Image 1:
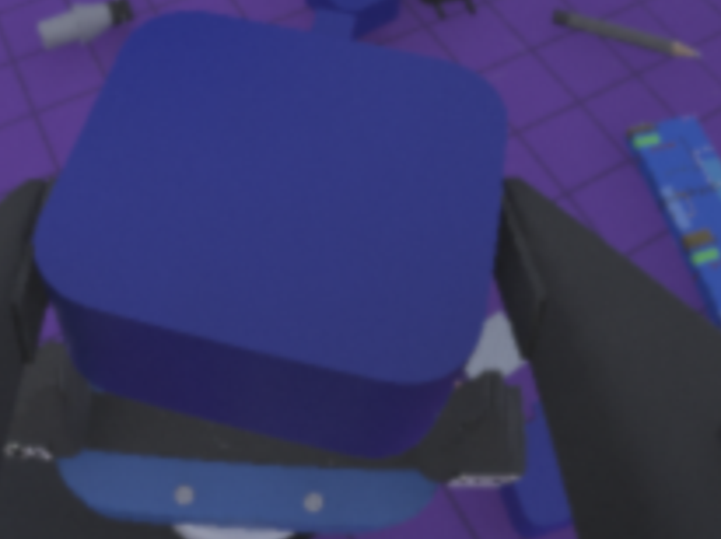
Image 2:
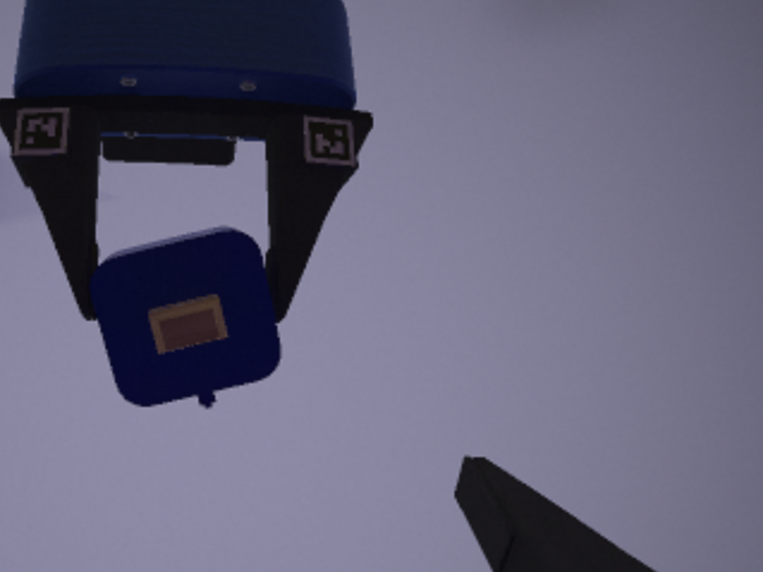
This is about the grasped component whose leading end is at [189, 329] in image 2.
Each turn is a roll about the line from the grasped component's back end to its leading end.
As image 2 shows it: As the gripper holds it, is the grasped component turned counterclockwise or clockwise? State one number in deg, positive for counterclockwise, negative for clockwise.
15.0

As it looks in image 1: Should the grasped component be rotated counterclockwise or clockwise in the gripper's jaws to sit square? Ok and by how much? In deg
counterclockwise, 15.0°
